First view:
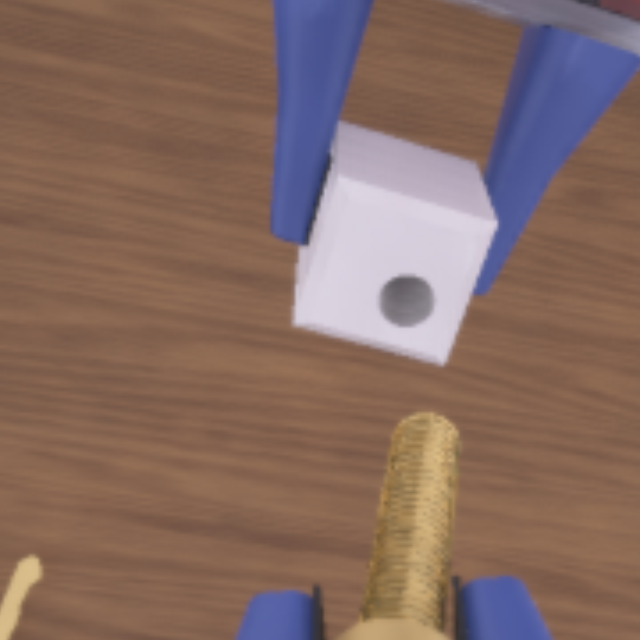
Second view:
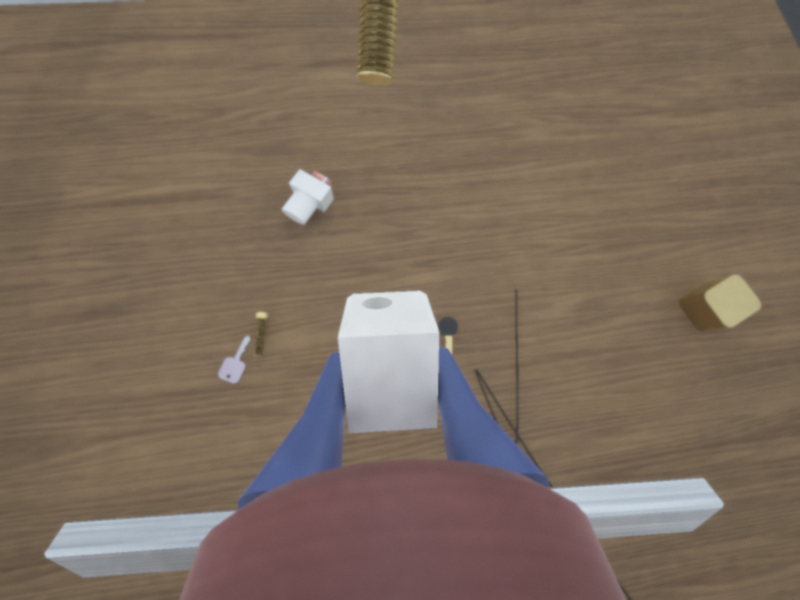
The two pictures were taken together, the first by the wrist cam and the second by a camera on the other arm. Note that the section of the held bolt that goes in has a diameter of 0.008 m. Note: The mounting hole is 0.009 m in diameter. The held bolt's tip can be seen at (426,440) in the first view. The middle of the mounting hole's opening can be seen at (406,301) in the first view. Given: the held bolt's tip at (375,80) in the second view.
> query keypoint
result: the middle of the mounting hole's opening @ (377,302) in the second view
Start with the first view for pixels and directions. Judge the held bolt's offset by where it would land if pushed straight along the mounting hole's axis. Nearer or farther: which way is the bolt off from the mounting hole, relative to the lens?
Nearer
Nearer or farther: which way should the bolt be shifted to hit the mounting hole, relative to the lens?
Farther
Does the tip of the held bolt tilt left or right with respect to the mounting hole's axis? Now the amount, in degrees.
right, 8 deg
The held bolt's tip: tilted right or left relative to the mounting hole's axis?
right
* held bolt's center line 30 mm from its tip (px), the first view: (403,612)
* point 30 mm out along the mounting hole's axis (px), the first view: (418,389)
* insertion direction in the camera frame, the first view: [-0.07, -0.47, 0.88]
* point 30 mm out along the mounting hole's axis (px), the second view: (371,197)
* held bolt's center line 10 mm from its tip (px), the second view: (378,24)
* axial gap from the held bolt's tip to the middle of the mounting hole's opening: 55 mm
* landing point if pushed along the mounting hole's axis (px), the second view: (386,311)
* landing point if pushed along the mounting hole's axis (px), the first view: (402,263)
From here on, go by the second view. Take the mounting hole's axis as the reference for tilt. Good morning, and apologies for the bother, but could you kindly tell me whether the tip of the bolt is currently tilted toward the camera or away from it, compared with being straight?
Toward
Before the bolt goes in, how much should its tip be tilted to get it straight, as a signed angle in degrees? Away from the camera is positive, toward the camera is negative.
+4°
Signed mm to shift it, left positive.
2 mm
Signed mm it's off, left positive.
-2 mm
